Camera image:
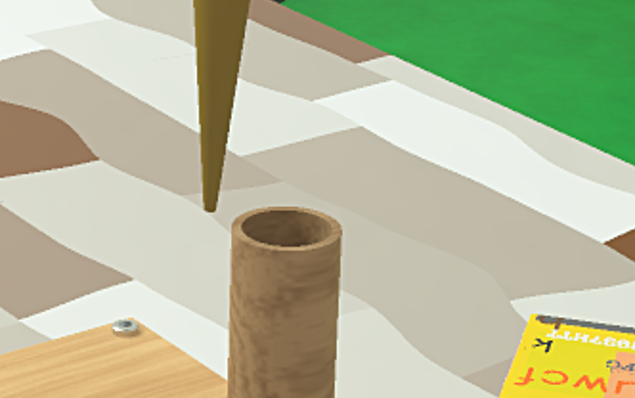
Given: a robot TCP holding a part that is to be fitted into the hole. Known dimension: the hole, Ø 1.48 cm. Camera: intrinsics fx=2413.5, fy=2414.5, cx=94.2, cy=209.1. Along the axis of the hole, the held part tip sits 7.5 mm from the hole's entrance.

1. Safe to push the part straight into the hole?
No. Shift the part 12 mm right and 11 mm farther from the camera. Then guide it straight in.
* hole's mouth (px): (286, 228)
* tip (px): (209, 209)
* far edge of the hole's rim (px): (286, 210)
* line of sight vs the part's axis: 67 degrees
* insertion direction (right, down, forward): [0.00, 0.92, 0.40]
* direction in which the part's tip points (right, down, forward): [-0.03, 0.92, 0.39]
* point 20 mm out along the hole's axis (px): (290, 113)
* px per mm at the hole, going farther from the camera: 2.5
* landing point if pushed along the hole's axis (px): (208, 253)
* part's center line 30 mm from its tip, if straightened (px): (213, 29)
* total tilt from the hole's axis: 2 degrees
